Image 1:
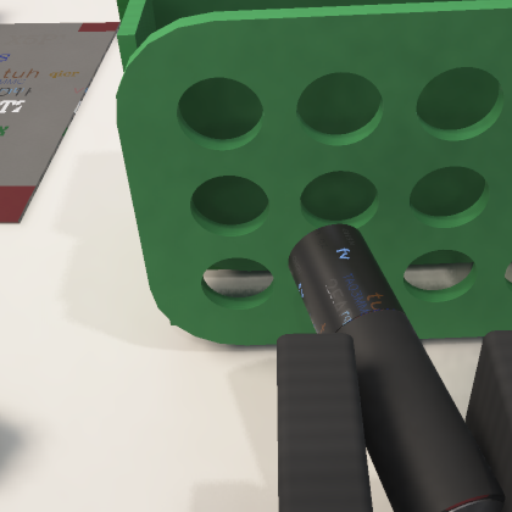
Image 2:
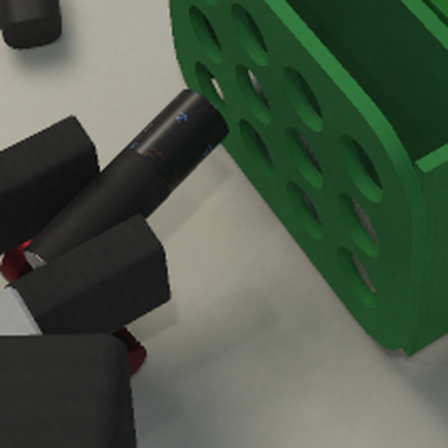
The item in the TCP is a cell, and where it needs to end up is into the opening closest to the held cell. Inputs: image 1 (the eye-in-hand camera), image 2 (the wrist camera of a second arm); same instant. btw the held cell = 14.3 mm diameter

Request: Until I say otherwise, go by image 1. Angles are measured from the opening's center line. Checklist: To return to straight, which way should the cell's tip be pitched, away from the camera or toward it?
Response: The tip should be pitched 7° away from the camera.
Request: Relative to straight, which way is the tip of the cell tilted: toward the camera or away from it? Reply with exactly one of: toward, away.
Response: toward
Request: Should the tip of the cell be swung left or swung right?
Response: It should be swung right.
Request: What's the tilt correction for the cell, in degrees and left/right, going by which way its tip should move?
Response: 16° right
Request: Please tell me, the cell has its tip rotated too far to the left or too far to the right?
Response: Too far to the left.
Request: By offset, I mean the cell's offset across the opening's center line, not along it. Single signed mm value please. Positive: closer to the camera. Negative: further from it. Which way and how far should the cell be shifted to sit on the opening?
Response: 2
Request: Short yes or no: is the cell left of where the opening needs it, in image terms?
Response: Yes
